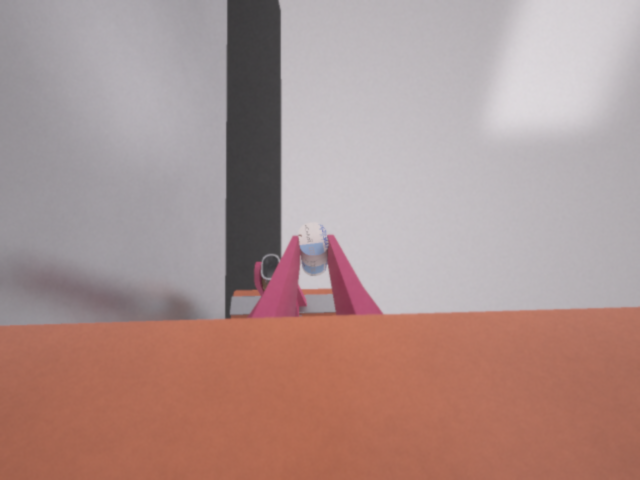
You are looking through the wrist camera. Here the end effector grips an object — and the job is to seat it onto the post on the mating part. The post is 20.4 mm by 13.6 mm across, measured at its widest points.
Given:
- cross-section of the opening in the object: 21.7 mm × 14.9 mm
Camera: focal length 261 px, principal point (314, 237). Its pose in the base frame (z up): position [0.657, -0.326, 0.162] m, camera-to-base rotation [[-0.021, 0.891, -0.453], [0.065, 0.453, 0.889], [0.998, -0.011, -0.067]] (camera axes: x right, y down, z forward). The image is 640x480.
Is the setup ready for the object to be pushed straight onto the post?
Not yet. Swing the object's rear end 6.9° closer to the camera, pivoting on its leading end. Turn it 6.3° clockwise, as seen from its rear end. Shift the object 31.3 mm left and 7.6 mm farther from the camera. Then push it straight on.
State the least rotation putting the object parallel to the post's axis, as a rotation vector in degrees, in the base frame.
[-1, 1, 7]
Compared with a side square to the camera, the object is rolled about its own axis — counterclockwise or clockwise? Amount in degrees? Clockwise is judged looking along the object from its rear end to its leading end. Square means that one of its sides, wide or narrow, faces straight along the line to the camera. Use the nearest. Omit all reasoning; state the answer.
Counterclockwise, 6.3°
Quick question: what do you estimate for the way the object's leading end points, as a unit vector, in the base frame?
[0.12, 0.99, -0.05]
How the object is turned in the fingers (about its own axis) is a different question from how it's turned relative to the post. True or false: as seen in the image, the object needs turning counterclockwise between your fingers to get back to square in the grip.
False
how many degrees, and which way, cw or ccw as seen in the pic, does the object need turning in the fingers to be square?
6.3° cw
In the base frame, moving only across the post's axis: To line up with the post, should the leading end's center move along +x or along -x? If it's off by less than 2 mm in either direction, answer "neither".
neither
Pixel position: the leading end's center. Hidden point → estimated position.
(313, 260)
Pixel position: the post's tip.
(270, 266)
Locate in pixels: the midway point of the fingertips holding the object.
(313, 247)
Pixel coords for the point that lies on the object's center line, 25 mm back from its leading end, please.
(313, 240)
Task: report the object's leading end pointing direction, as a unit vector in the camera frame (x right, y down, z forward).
[0.01, 0.56, 0.83]
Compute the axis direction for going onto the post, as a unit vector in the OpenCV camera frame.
[-0.01, 0.45, 0.89]
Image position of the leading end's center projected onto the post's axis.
(267, 259)
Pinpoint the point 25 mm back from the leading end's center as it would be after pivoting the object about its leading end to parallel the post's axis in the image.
(314, 245)
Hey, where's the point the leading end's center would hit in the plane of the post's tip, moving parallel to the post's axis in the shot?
(313, 267)
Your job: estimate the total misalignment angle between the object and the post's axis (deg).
6.9°
